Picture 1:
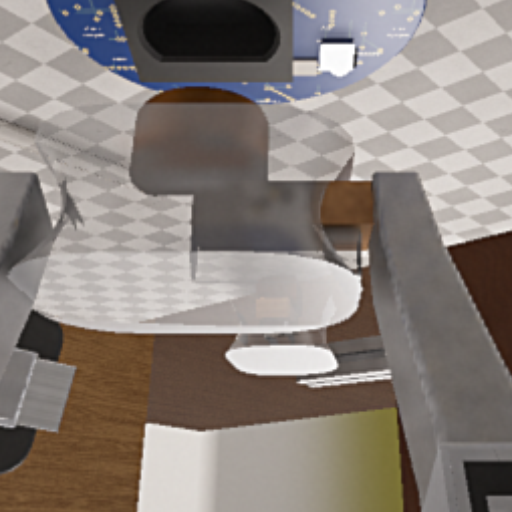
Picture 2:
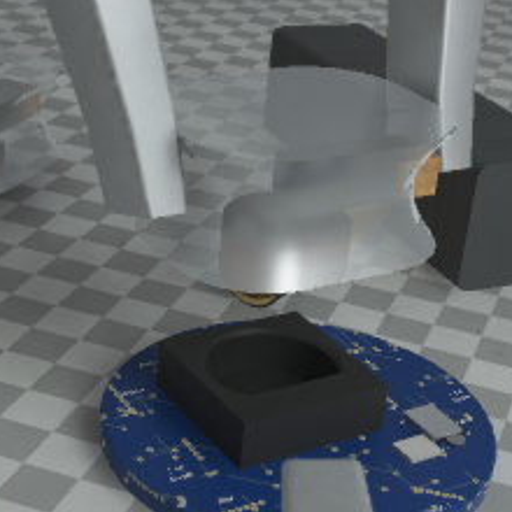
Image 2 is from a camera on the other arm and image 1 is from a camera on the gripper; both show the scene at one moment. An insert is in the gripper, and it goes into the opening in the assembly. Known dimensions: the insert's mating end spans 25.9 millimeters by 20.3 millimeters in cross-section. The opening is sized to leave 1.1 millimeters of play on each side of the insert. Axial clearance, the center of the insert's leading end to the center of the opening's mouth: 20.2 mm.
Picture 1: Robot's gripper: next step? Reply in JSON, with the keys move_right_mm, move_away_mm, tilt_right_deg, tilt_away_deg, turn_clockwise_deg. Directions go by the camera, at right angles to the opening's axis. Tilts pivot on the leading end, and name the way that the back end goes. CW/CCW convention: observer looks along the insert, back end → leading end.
{"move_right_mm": 0.0, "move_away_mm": 0.3, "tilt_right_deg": 0, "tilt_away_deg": 0, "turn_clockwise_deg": 0}
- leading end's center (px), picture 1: (203, 119)
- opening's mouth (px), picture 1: (209, 37)
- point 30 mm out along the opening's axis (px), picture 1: (200, 164)
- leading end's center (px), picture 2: (281, 276)
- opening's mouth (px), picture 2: (272, 362)
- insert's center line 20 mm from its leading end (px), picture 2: (291, 185)
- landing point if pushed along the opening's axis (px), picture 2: (271, 361)
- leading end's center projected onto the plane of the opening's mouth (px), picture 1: (209, 36)
